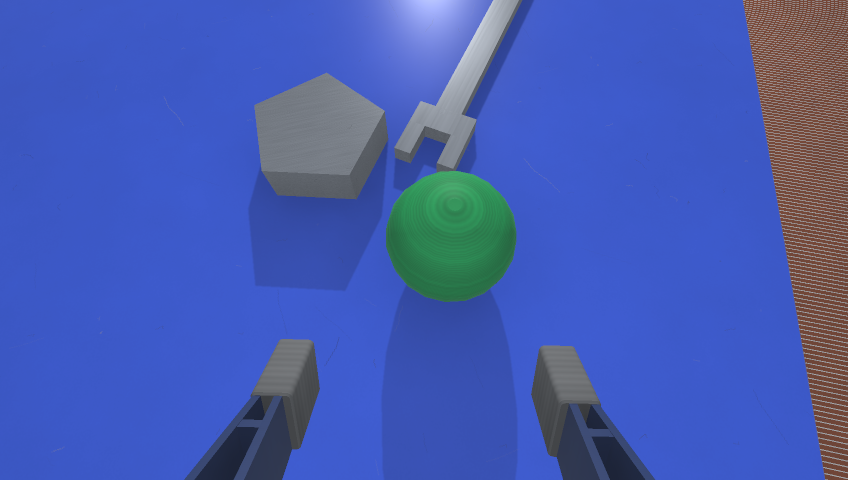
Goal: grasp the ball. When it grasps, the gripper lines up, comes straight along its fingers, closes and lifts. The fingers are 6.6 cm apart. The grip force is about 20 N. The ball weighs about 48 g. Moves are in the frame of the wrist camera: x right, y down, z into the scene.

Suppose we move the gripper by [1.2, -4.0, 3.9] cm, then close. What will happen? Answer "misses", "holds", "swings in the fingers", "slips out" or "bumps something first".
holds
